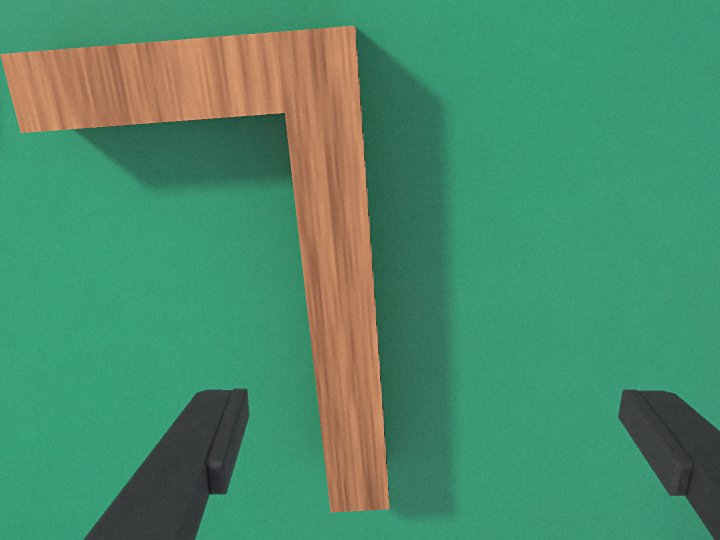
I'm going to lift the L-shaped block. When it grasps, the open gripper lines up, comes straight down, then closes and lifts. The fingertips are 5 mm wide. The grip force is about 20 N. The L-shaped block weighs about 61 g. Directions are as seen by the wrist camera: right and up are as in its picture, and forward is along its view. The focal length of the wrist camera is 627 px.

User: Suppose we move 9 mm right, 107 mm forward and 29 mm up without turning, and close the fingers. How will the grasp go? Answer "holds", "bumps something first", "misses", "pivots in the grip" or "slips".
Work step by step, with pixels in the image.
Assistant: Open fingertips: (339, 237) and (506, 237)
Their height above the table: 3 mm
Way in: a finger hits the L-shaped block at (331, 266).
Answer: bumps something first

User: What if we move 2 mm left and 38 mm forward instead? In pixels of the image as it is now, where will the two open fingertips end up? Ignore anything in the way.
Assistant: (270, 361) and (528, 362)
